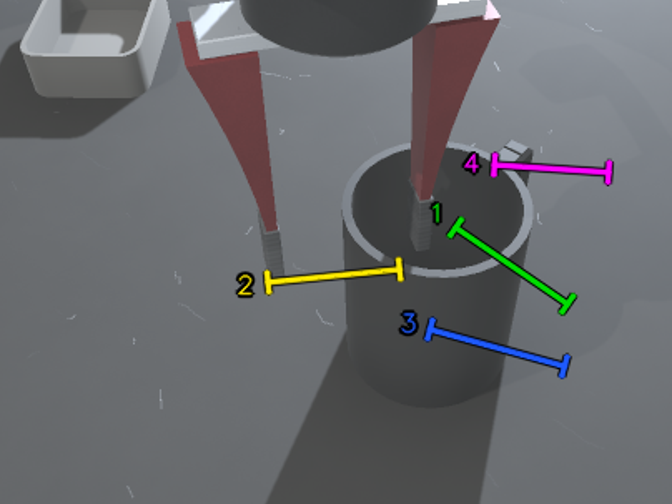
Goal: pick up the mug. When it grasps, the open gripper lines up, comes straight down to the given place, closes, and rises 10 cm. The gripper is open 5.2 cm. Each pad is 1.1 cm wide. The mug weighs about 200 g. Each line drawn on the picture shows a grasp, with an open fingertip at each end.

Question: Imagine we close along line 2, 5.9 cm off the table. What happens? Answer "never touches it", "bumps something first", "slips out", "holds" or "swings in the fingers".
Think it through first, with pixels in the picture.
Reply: Open fingertips: [268, 282] and [399, 269]
Way in: clear.
The fingers overlap it by 2.8 cm from their tips.
Width at the pads: 0.4 cm
Once gripped, the pads press on it about 10° from head-on.
Weight: about 200 g
Center of mass: [439, 277], 4.0 cm horizontally from the middle of where it's gripped
The pads can hold that.
Answer: holds
